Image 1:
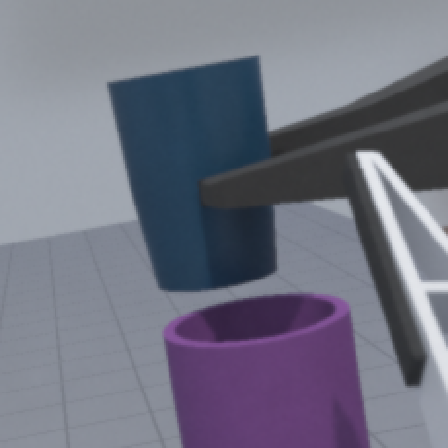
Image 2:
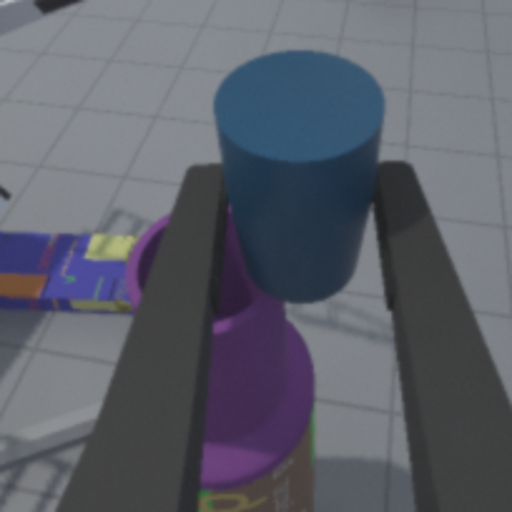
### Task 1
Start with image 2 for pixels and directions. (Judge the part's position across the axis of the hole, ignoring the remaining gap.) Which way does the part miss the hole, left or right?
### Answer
right
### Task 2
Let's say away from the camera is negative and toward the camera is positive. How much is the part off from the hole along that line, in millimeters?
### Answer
+3 mm
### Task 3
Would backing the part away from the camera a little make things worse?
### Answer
No
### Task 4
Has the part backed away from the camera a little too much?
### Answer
No
